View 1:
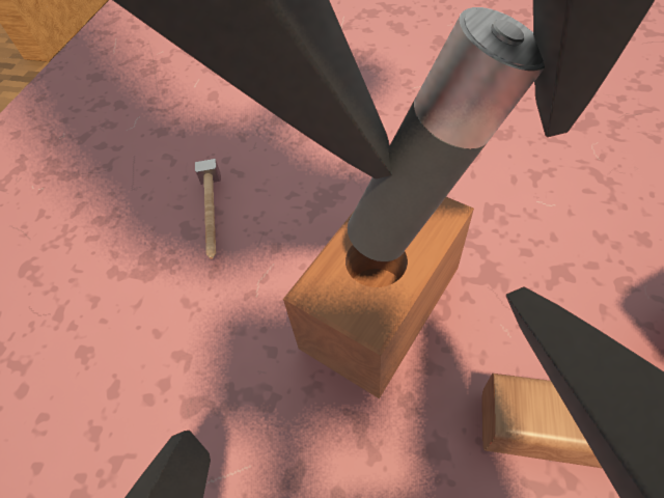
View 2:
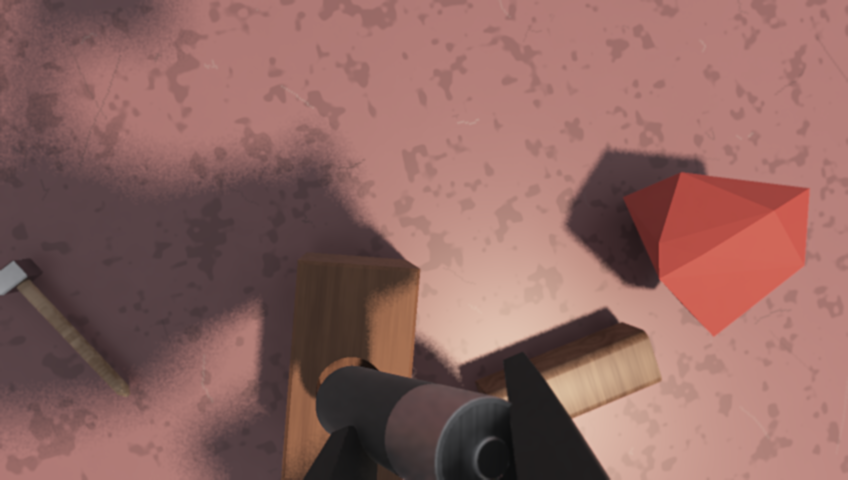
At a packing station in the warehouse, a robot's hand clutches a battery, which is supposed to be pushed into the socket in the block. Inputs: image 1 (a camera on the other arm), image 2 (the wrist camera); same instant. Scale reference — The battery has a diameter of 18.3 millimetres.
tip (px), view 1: (376, 235)
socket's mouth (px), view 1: (376, 260)
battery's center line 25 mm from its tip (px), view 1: (413, 179)
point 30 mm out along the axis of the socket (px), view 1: (377, 195)
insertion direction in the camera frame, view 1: [0.06, 0.58, 0.81]
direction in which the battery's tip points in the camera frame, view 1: [-0.29, 0.54, 0.79]
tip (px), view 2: (349, 401)
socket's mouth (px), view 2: (350, 391)
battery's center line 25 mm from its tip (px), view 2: (387, 417)
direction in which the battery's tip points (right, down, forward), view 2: [-0.45, 0.11, 0.89]
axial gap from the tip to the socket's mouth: 12 mm
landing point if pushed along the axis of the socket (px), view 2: (349, 388)
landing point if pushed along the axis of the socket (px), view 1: (376, 257)

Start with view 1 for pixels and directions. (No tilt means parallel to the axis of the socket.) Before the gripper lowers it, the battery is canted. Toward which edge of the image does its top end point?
Right

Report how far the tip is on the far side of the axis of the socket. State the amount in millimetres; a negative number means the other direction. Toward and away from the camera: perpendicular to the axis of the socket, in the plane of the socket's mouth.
1

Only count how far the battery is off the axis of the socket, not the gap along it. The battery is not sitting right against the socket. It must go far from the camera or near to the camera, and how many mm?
Near to the camera, by 1 mm.

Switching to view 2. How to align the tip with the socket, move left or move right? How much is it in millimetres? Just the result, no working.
0 mm

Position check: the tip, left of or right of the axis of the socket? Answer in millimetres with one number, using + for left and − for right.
0
